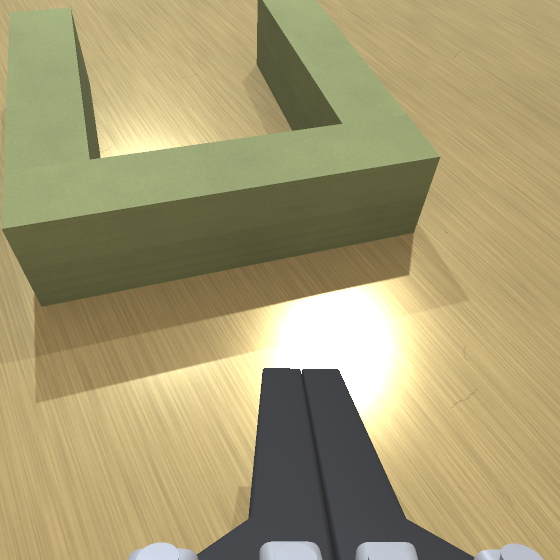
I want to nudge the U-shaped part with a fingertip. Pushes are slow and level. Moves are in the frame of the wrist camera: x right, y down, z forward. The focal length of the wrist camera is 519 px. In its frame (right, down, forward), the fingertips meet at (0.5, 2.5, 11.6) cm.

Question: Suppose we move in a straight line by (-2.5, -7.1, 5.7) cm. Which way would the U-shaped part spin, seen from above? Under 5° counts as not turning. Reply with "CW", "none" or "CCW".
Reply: none
